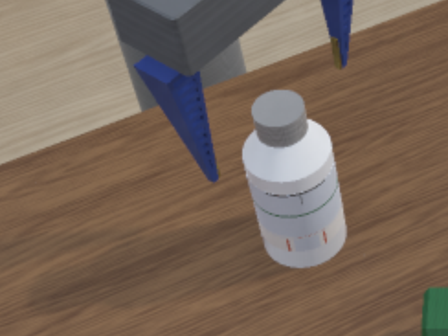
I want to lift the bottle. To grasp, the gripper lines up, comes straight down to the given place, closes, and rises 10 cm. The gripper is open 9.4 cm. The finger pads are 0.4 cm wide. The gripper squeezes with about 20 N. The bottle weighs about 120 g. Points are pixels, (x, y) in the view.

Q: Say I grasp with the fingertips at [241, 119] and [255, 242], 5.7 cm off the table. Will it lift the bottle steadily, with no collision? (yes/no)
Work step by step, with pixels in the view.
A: Way in: clear.
The fingers overlap it by 2.1 cm from their tips.
They meet a corner or a slope.
That's too steep for friction to hold.
Answer: no
